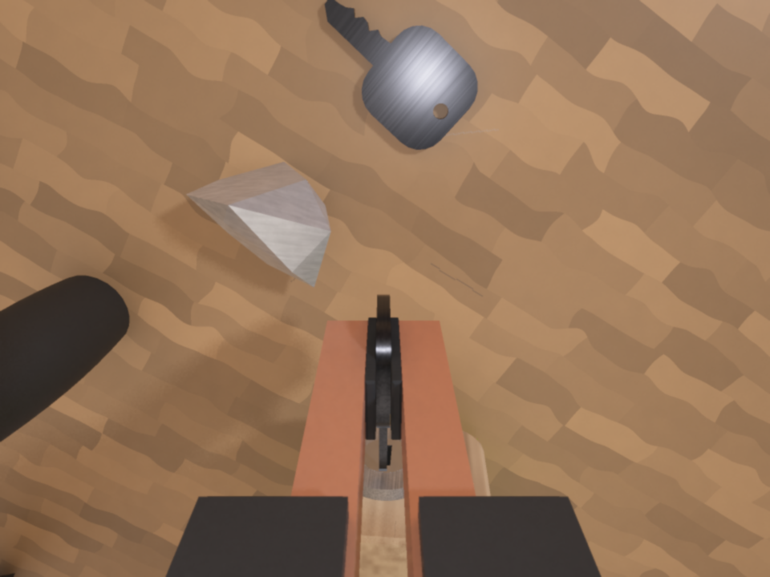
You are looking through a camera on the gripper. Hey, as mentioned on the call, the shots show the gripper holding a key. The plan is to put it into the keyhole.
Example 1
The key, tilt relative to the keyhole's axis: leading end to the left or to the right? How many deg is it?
0°
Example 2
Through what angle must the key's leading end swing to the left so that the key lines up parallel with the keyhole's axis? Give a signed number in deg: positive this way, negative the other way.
0
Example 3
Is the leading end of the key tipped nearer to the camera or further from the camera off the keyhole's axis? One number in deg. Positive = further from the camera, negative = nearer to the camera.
0
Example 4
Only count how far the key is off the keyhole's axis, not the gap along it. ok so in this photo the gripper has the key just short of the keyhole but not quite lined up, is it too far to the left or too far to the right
too far to the left
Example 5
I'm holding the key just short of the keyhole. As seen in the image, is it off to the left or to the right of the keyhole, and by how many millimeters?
To the left, 0.8 mm
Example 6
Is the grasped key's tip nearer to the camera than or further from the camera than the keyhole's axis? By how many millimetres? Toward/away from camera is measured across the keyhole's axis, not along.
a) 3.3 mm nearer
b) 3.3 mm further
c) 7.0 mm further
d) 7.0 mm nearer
d
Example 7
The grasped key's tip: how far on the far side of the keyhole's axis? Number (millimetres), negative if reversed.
-7.0
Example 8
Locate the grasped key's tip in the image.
[383, 468]
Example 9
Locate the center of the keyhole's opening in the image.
[386, 455]
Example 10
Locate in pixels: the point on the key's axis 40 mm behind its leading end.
[383, 324]
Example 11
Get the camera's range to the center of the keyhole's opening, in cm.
14.3 cm
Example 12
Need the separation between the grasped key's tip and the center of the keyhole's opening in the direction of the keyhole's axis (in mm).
1.9 mm
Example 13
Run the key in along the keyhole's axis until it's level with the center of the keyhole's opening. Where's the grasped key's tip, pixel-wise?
[383, 474]
